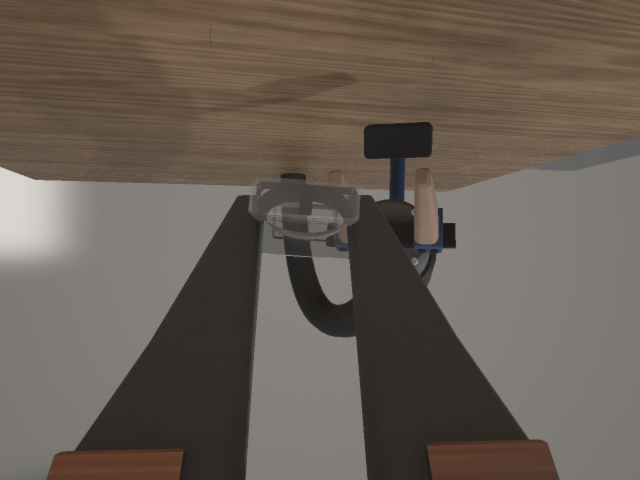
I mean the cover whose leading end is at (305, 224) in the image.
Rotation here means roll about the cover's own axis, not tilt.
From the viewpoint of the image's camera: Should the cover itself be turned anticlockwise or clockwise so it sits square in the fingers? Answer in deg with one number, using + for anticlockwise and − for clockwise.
+4

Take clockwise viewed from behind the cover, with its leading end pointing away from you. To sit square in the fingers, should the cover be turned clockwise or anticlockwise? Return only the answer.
anticlockwise
